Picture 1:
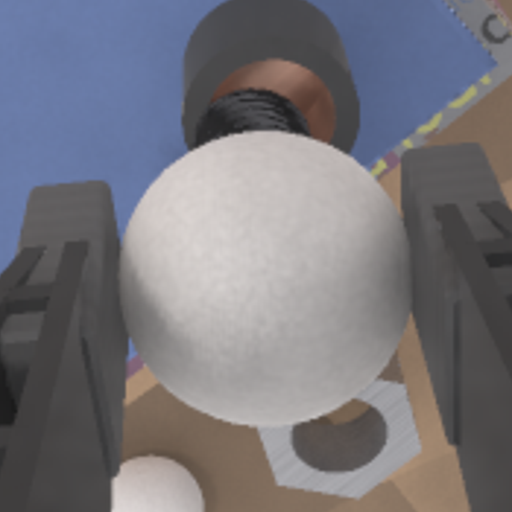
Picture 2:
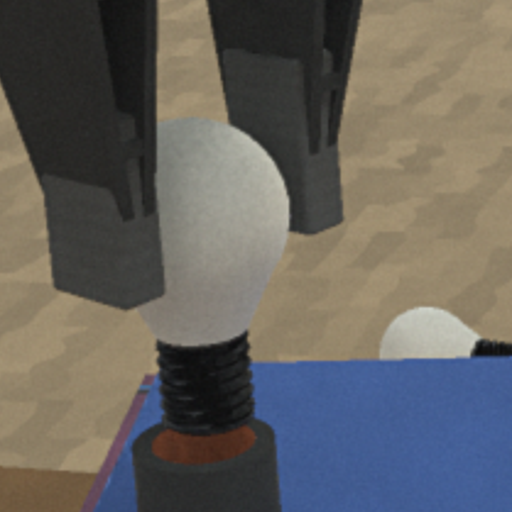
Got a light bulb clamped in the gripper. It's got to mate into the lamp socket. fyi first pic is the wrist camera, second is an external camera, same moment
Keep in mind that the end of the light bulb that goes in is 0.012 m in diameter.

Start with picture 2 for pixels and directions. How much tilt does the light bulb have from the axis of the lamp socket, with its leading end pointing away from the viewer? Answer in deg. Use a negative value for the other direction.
0
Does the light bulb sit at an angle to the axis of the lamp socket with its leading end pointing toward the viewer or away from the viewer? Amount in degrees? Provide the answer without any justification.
0°
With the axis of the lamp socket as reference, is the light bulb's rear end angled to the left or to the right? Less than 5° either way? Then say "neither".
neither
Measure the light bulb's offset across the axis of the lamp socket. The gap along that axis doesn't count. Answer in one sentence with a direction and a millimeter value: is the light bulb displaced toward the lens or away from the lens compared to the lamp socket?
It is displaced 2 mm away from the lens.
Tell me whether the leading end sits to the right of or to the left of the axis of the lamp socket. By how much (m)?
right, 0.001 m
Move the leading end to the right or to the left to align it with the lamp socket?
left
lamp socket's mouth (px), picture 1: (271, 120)
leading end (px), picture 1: (251, 140)
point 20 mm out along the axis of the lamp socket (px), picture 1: (283, 216)
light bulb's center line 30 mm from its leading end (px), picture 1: (267, 302)
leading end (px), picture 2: (209, 417)
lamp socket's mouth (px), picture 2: (203, 441)
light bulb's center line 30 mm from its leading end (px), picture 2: (188, 188)
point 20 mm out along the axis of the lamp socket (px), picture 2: (189, 289)
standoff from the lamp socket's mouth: 0.002 m
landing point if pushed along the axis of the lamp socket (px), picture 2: (210, 433)
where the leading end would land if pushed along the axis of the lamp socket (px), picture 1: (250, 131)
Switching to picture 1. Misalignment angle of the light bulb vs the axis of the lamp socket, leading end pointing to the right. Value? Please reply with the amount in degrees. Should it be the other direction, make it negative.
0
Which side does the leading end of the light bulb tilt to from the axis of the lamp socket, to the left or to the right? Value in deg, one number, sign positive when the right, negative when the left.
0
